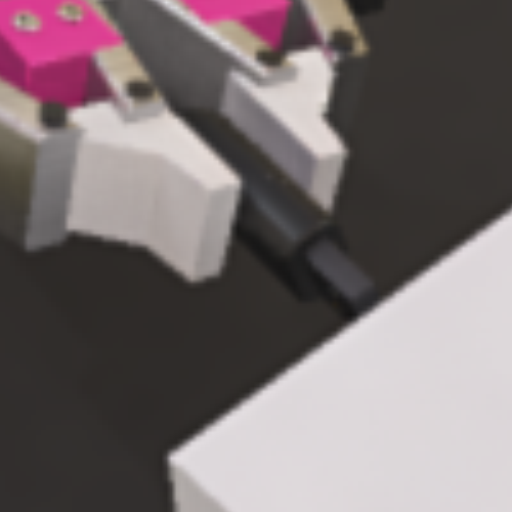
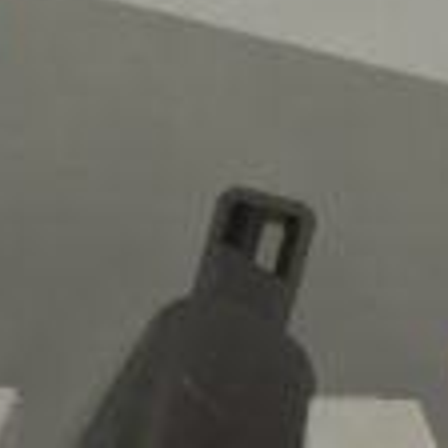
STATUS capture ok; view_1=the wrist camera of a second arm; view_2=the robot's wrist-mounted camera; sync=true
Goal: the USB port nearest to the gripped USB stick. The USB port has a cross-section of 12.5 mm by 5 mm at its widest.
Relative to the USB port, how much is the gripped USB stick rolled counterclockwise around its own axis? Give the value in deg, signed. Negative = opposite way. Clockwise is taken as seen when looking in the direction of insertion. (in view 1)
-16
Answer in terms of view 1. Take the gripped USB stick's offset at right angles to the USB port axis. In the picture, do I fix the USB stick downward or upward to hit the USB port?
Fix it downward in the picture.
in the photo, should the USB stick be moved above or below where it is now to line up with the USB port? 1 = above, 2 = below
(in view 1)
2
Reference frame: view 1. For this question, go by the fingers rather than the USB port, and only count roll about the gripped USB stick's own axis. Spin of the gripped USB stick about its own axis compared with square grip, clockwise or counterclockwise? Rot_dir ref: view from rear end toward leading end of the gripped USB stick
Clockwise
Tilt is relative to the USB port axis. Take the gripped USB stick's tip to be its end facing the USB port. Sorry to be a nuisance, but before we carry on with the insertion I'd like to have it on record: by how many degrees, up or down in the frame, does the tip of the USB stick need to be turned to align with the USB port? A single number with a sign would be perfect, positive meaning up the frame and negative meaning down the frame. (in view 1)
+5°
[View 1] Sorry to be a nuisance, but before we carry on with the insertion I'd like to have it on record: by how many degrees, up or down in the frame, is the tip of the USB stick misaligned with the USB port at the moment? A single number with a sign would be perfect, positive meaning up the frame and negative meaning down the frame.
-5°
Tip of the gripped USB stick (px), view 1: x=371, y=313
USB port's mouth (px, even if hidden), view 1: x=404, y=368
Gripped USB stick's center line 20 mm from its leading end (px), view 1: x=288, y=232
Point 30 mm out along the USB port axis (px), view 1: x=266, y=256
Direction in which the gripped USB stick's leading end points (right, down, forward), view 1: [0.61, 0.64, -0.46]
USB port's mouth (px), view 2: x=244, y=293
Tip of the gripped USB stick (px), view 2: x=204, y=340
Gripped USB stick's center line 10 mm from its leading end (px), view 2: x=188, y=421
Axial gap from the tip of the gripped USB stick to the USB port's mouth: 10.0 mm
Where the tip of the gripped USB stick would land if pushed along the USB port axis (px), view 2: x=208, y=264
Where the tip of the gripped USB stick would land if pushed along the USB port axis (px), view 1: x=418, y=351
